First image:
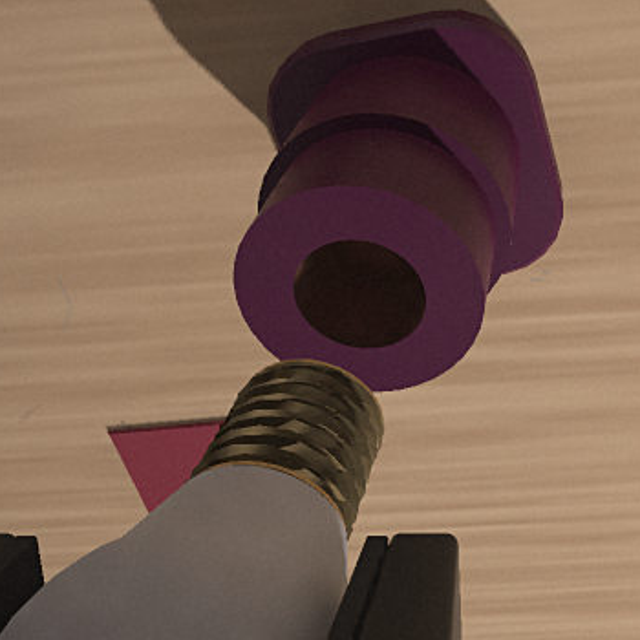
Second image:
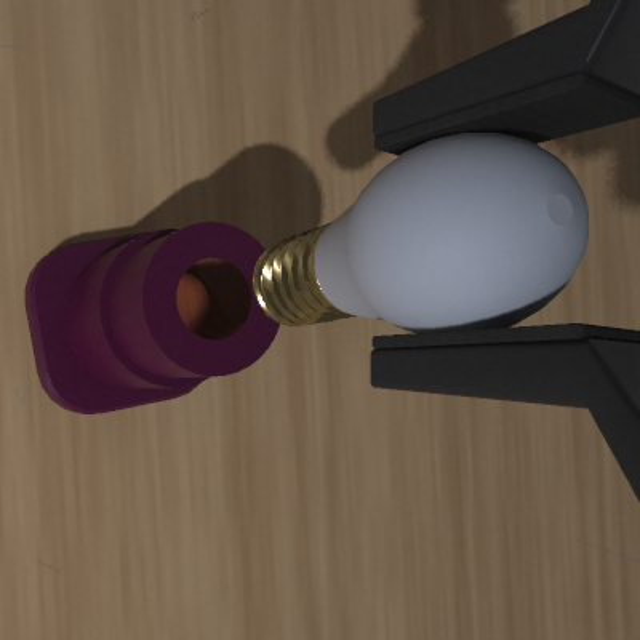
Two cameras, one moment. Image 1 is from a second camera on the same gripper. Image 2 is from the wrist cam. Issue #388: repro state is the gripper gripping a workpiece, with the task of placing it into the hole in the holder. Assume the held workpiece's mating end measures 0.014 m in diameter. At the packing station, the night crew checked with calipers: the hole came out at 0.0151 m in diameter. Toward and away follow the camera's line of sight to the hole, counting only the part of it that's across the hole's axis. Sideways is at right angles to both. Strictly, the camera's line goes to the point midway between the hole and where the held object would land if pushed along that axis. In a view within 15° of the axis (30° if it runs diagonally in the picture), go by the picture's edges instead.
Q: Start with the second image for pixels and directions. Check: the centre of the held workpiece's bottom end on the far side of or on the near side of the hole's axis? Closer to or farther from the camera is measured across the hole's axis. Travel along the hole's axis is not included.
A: Far side

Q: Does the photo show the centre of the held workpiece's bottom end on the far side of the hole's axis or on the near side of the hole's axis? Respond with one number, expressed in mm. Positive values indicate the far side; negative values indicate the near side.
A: 1

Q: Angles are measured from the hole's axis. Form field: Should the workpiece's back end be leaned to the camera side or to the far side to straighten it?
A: The back end should be leaned 3° to the camera side.

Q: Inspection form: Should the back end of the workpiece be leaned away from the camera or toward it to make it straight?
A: The back end should be leaned 3° toward the camera.

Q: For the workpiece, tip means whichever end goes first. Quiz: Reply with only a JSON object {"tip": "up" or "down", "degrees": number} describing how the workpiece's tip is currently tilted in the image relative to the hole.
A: {"tip": "down", "degrees": 2}

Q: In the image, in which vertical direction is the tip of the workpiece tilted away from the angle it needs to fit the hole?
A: Down

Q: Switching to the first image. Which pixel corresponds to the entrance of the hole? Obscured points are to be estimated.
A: x=360, y=296

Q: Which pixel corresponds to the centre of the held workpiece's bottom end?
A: x=314, y=414

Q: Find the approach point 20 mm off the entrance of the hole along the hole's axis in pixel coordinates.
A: x=314, y=417

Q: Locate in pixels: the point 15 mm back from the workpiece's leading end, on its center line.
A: x=254, y=541

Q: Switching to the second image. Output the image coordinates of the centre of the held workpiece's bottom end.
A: x=288, y=284

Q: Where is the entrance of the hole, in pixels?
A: x=214, y=299

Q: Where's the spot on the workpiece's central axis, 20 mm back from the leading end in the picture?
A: x=393, y=255

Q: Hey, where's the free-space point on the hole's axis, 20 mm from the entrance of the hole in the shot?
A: x=283, y=283

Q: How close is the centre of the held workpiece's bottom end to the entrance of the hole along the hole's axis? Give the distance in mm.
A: 20 mm

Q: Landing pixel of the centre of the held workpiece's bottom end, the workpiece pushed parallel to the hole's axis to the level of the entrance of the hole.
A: x=217, y=300

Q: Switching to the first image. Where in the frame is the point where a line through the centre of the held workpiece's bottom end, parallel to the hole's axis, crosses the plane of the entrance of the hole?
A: x=361, y=290
